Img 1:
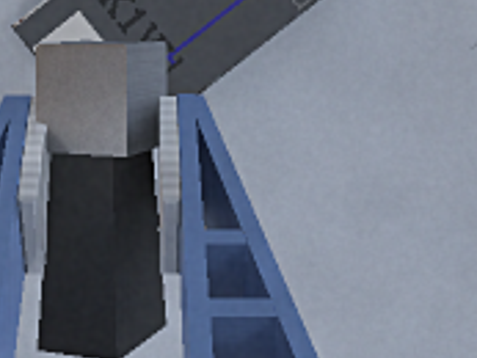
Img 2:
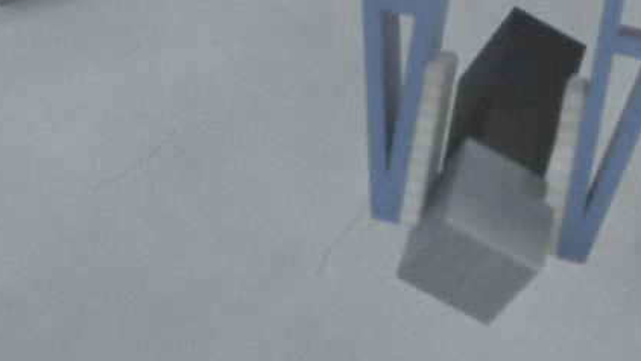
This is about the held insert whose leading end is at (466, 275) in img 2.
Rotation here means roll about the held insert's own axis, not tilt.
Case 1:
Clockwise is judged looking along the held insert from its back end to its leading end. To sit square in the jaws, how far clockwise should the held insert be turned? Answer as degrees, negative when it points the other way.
24
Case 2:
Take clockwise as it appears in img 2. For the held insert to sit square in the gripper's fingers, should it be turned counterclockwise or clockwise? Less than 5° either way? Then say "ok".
counterclockwise
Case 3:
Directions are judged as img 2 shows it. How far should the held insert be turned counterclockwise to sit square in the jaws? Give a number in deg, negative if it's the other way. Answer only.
24
